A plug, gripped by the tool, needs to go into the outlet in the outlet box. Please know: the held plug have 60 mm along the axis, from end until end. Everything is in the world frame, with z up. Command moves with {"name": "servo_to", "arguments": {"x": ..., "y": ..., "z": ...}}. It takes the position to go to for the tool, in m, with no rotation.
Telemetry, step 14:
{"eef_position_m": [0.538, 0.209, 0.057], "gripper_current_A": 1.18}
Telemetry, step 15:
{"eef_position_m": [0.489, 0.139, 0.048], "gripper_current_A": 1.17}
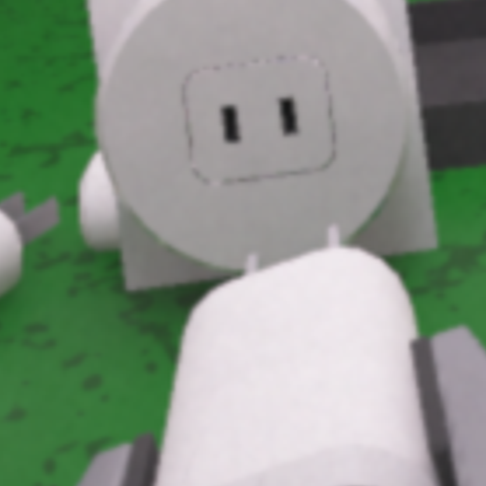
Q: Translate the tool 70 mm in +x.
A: {"name": "servo_to", "arguments": {"x": 0.559, "y": 0.139, "z": 0.048}}
